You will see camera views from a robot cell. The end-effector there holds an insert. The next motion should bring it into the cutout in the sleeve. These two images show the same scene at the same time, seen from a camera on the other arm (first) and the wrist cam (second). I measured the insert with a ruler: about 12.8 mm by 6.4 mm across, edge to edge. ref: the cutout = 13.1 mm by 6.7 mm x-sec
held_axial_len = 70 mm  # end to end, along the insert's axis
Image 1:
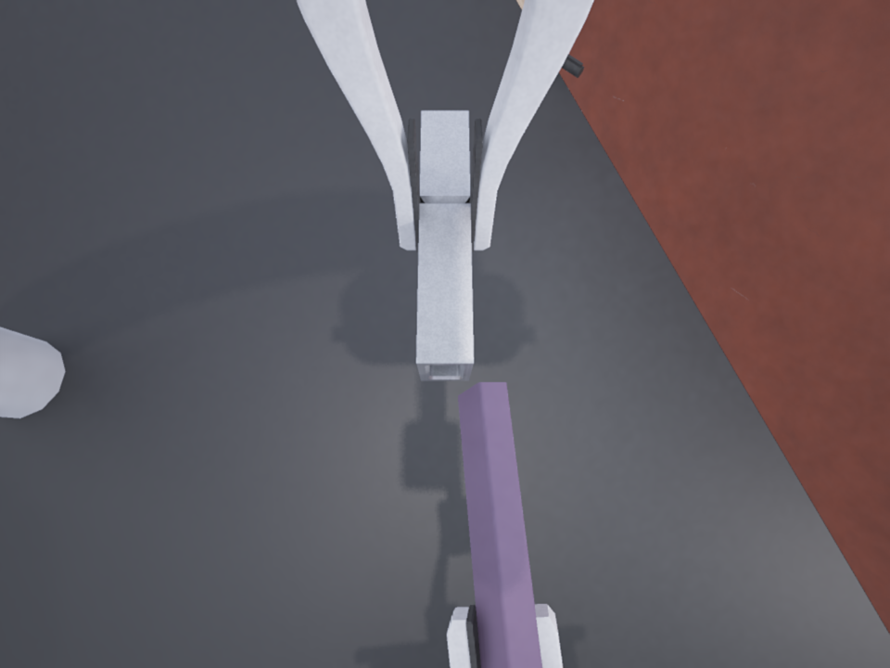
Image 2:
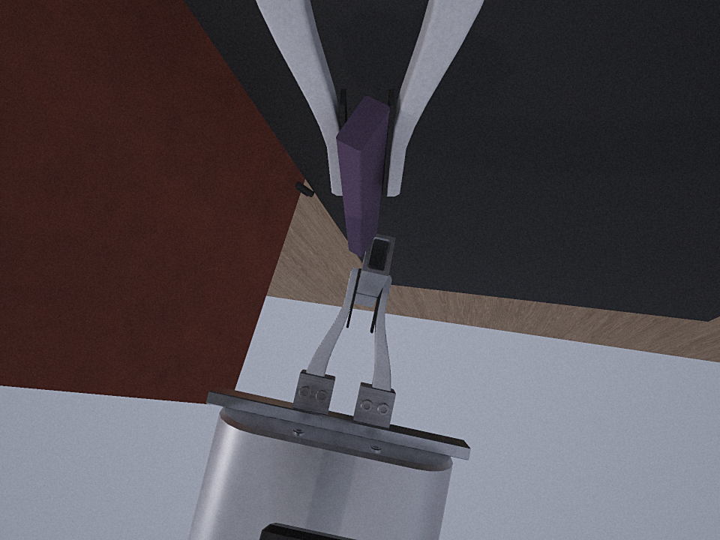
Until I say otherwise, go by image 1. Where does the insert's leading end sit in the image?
(481, 389)
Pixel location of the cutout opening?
(445, 372)
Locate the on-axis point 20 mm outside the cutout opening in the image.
(445, 473)
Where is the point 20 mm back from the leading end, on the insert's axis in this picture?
(491, 489)
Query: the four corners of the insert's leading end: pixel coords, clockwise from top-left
(456, 396), (479, 382), (507, 382), (482, 396)
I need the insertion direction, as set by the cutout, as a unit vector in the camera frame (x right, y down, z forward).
[0.00, -0.95, 0.30]
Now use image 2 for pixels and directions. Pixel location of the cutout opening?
(379, 253)
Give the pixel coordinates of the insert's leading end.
(362, 241)
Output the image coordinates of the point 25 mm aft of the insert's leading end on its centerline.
(363, 214)
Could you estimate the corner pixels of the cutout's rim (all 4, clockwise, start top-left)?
(374, 237), (389, 241), (384, 270), (368, 266)
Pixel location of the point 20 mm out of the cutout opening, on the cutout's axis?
(386, 233)
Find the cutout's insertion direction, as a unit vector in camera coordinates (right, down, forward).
[-0.08, 0.31, 0.95]
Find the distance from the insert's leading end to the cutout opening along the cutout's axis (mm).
3
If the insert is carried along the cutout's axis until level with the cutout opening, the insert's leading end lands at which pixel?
(362, 243)
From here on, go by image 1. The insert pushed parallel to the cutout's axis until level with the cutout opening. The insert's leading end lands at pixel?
(480, 375)
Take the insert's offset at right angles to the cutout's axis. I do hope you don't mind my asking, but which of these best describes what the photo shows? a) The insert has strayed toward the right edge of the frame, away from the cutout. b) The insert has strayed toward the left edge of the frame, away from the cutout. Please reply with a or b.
a
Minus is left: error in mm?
8 mm
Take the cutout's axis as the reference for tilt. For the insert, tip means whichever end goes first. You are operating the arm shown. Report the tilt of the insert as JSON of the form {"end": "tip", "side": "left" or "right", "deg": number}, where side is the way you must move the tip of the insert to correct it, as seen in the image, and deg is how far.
{"end": "tip", "side": "right", "deg": 4}
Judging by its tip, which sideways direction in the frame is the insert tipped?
Left
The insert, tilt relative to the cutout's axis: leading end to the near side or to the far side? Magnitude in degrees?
3 degrees to the far side
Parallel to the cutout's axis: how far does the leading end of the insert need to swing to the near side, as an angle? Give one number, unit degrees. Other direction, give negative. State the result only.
3
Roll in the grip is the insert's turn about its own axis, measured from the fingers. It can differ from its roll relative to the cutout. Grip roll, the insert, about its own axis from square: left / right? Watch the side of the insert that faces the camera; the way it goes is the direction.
right
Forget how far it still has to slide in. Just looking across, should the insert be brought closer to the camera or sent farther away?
closer
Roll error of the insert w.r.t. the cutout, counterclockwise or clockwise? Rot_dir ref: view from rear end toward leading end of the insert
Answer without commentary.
clockwise
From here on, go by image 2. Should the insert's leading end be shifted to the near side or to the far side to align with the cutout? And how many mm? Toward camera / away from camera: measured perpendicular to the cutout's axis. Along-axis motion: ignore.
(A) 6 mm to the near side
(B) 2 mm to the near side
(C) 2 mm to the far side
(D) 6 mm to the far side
B
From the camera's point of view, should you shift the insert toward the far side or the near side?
The near side
